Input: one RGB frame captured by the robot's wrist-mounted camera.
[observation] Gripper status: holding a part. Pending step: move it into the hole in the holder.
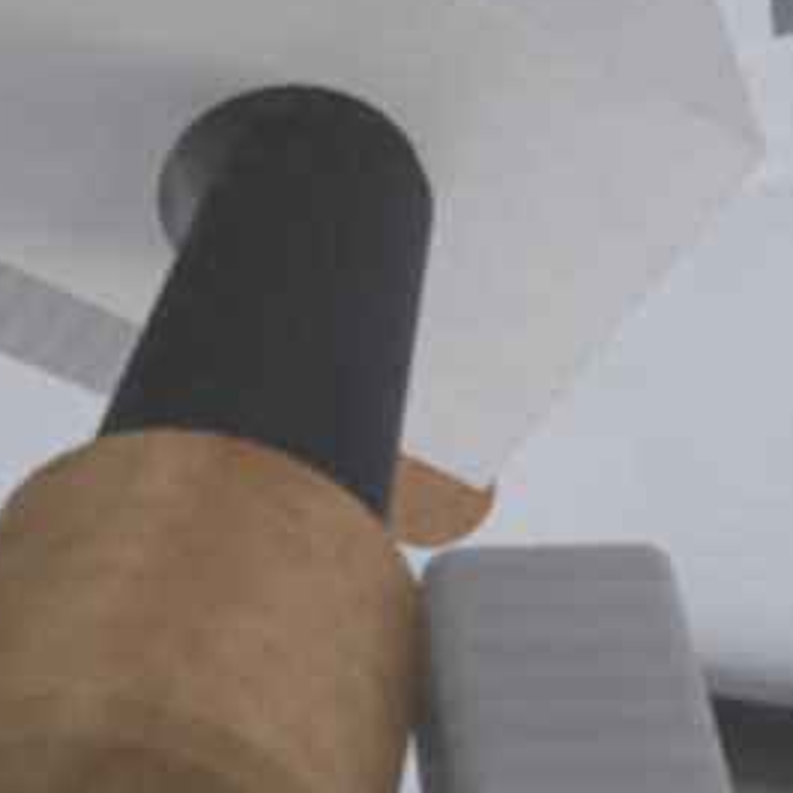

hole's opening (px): [291, 198]
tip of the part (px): [322, 201]
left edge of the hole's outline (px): [157, 207]
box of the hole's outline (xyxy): [158, 85, 425, 305]
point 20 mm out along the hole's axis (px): [307, 457]
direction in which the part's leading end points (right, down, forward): [0.22, -0.51, 0.83]
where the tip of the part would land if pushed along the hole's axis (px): [321, 187]
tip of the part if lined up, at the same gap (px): [292, 212]
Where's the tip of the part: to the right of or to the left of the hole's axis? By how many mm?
right, 1.5 mm
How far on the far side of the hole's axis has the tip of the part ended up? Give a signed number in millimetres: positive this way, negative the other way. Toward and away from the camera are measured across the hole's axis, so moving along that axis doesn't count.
-0.5
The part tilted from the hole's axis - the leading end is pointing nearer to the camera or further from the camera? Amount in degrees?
further, 1.1°
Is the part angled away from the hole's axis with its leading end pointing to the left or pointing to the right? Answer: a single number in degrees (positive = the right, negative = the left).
11.9
